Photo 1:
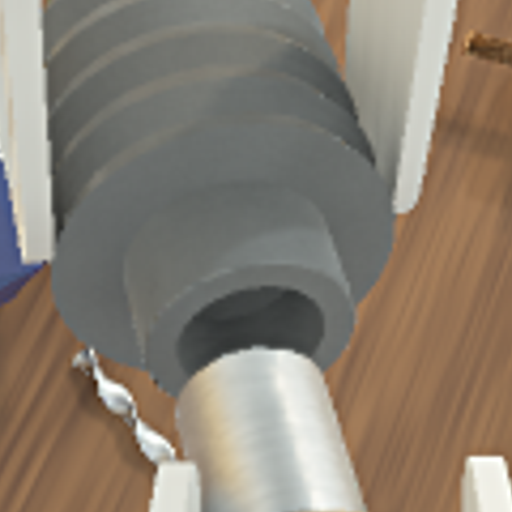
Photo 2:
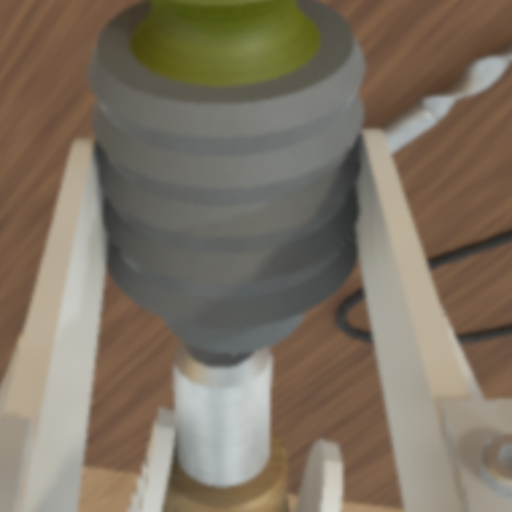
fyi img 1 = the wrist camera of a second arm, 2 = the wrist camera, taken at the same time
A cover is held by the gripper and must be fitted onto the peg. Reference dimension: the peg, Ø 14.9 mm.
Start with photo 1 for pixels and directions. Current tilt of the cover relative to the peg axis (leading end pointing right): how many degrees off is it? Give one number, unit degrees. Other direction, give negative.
1
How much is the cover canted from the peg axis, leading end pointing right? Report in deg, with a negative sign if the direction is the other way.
1
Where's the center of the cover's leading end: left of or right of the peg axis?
right
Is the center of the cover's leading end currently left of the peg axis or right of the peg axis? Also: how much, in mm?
1.7 mm right
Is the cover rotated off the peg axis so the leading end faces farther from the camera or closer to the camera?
farther
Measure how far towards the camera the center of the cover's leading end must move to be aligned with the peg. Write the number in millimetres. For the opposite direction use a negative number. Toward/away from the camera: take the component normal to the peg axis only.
1.3
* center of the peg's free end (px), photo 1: (246, 387)
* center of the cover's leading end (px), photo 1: (251, 339)
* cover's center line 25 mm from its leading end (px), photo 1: (201, 173)
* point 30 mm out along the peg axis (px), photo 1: (190, 186)
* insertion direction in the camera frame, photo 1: [0.24, 0.68, -0.69]
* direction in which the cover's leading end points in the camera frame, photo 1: [0.26, 0.71, -0.66]
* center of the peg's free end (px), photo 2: (221, 343)
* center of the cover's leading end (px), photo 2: (233, 302)
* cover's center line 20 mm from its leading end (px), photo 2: (230, 192)
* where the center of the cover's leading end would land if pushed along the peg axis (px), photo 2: (234, 339)
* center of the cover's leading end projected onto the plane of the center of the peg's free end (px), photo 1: (266, 390)
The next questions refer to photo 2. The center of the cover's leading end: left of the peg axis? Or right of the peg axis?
right
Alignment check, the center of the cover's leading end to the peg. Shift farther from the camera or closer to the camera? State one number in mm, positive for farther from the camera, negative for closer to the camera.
-0.9
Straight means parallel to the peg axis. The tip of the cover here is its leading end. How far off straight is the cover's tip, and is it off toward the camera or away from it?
2°, away from the camera
